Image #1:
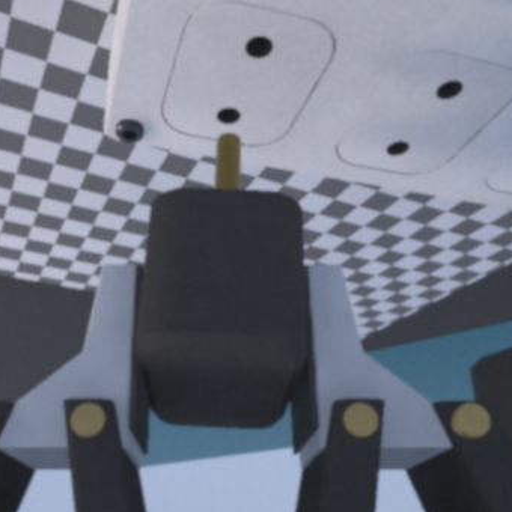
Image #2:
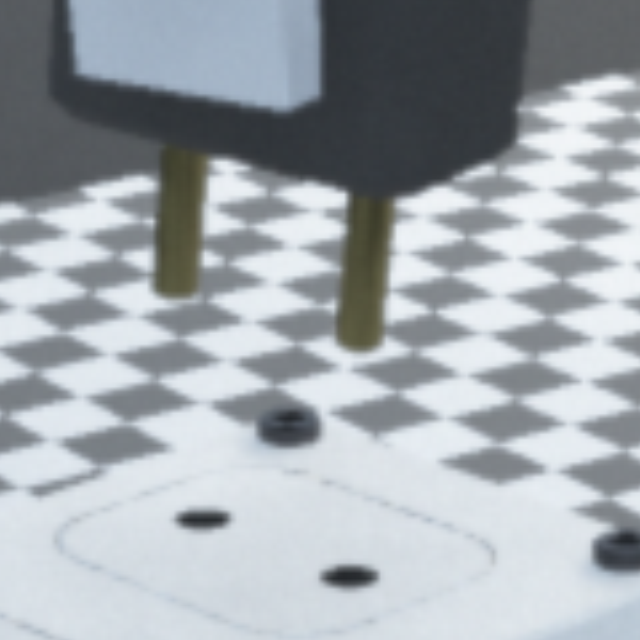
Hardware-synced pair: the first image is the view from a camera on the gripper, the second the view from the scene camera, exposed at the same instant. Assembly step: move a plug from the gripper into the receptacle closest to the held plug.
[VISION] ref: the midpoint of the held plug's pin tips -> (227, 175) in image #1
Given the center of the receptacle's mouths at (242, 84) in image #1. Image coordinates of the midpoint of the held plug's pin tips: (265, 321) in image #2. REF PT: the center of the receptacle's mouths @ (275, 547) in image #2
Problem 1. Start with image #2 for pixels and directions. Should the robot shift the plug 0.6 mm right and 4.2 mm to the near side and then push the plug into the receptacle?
No. Swing the plug's tail end 5 degrees left, pivoting on its tip. Twist it 15 degrees clockwise, as seen from its tail end. Then make that move, and slide it straight in.
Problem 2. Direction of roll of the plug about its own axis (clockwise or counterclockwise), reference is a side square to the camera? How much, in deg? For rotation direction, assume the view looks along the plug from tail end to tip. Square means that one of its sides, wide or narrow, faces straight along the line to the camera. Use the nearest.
clockwise, 30 degrees
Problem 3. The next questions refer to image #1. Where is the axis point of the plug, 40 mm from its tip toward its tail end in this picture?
(219, 368)
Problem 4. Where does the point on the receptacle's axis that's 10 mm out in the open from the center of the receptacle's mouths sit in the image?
(244, 124)
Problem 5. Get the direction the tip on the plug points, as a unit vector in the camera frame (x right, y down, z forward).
[0.05, -0.89, 0.45]
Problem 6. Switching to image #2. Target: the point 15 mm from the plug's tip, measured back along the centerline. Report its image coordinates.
(279, 160)
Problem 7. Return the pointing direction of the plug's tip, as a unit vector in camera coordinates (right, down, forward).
[-0.12, 0.93, 0.34]
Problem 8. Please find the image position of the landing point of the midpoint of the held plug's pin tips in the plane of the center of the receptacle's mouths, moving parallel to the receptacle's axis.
(268, 529)
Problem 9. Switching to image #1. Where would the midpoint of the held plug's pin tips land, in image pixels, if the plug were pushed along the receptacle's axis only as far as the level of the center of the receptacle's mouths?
(226, 94)
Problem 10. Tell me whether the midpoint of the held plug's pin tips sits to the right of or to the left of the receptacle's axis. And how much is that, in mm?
left, 3.4 mm
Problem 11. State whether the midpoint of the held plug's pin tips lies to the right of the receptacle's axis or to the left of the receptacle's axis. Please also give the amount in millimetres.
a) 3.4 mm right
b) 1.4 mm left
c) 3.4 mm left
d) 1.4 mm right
c
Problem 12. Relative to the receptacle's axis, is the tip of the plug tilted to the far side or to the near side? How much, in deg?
far side, 5 degrees
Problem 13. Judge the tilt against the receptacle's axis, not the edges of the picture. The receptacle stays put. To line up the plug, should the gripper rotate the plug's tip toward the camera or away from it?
Rotate the tip 5° toward the camera.
